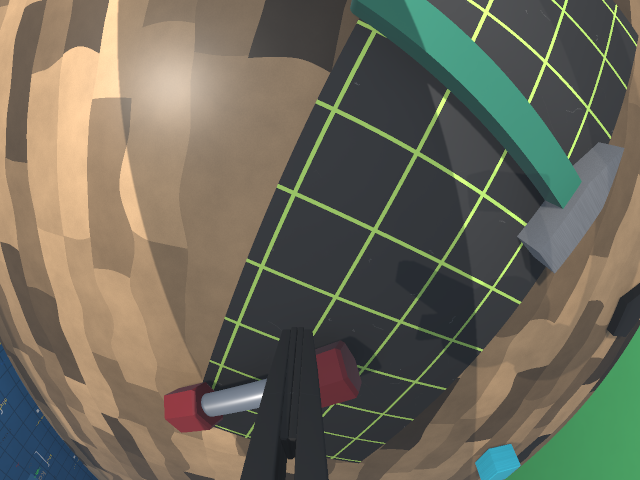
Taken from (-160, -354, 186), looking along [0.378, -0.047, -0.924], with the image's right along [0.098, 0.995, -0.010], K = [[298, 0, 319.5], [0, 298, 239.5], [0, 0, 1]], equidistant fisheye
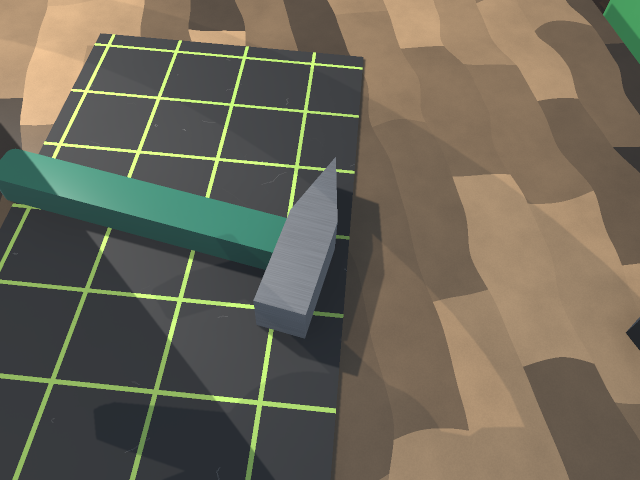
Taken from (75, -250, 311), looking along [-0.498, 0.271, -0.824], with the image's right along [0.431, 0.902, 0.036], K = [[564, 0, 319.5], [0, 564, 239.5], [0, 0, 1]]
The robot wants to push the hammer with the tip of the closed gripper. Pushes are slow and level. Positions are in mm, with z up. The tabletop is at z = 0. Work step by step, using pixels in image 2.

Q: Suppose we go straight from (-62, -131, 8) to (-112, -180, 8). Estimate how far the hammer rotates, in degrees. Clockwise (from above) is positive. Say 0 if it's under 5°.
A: Center of mass: (287, 249)
Path: (379, 285) to (274, 252)
The line of the push goes through the center of mass.
That leaves almost no lever to turn it.
Answer: 0
